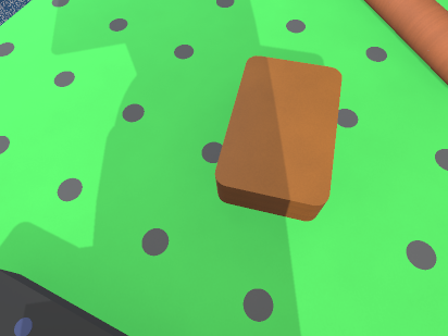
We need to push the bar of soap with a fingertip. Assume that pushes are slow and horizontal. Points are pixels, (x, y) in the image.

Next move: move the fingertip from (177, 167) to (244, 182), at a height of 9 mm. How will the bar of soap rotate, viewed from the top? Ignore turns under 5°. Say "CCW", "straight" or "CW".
CCW
